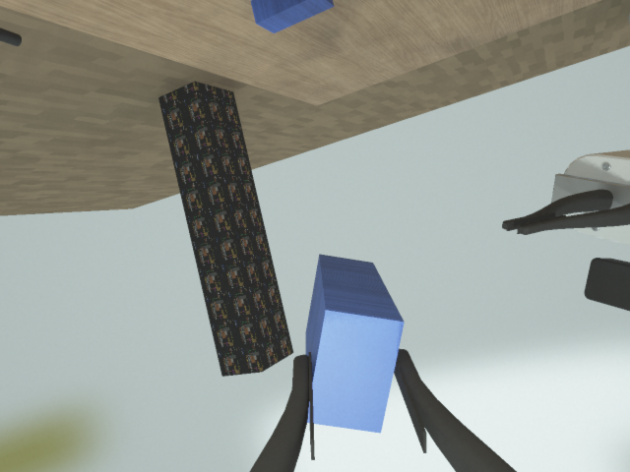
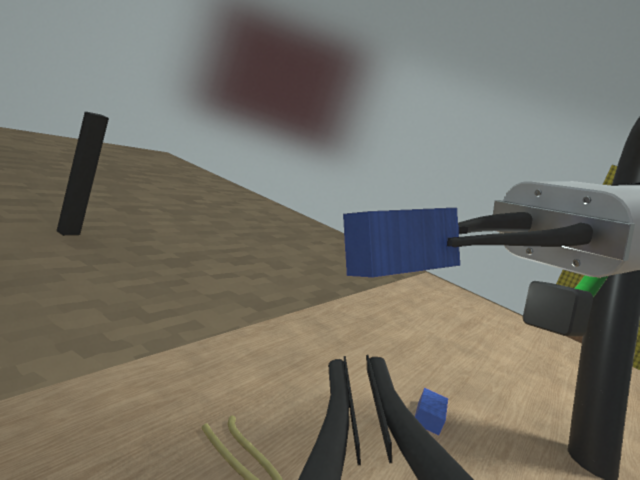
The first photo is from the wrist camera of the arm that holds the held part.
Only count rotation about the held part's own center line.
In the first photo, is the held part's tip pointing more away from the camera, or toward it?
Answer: away
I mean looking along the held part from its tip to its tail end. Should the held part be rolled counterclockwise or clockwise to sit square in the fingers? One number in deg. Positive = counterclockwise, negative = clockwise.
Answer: -13
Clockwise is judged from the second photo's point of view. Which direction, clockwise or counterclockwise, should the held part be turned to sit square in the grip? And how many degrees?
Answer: clockwise, 13°
